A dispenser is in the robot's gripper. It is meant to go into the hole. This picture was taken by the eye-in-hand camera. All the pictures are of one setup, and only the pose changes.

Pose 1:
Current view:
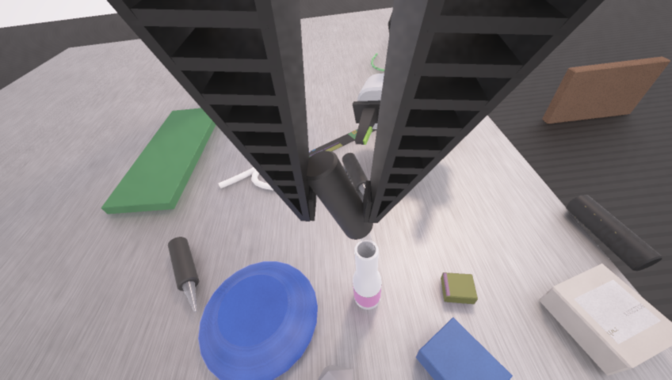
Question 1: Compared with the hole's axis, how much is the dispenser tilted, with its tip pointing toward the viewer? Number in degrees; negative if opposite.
-3

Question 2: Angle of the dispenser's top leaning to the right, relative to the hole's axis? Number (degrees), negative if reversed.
-18

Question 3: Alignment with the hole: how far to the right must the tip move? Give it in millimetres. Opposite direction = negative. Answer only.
-4
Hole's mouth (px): (366, 249)
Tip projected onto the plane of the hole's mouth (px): (373, 249)
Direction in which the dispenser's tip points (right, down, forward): [0.39, 0.61, 0.69]
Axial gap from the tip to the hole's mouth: 0 mm

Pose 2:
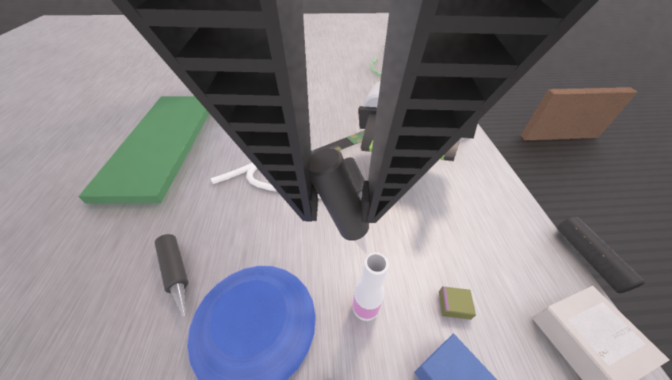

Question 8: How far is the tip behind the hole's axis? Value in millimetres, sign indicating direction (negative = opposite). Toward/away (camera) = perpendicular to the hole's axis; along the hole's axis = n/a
4

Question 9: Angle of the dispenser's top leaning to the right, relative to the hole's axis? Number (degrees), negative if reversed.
-18

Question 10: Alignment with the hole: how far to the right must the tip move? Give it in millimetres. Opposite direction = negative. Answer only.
6
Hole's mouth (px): (376, 262)
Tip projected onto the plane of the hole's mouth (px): (365, 253)
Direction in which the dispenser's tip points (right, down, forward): [0.31, 0.66, 0.69]
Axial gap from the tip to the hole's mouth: 1 mm
